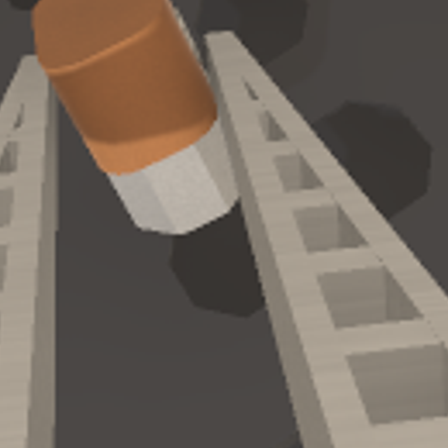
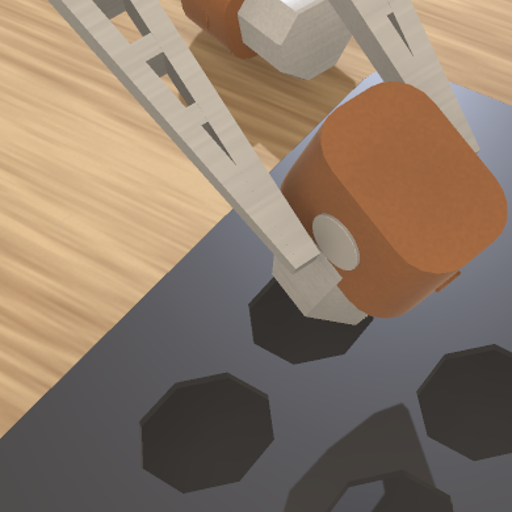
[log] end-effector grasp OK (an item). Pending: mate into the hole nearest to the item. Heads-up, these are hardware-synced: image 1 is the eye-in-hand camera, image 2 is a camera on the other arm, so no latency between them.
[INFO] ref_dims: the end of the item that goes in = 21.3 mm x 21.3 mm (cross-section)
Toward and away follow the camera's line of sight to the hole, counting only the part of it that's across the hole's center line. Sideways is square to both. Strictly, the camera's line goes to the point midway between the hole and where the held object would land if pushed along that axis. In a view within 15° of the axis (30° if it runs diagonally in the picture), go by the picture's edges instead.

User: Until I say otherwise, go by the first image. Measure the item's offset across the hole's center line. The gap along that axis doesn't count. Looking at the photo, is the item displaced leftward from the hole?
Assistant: Yes
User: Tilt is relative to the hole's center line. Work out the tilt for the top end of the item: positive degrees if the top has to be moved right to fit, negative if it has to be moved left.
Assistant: +4°
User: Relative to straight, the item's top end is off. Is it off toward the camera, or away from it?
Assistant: away
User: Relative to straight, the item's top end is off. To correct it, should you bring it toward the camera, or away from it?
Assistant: toward
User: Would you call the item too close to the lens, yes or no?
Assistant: No
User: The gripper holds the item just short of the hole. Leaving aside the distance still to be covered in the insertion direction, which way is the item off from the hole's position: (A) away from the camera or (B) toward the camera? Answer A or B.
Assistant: A
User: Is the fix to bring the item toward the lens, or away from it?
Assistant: Toward the lens, 6 mm.
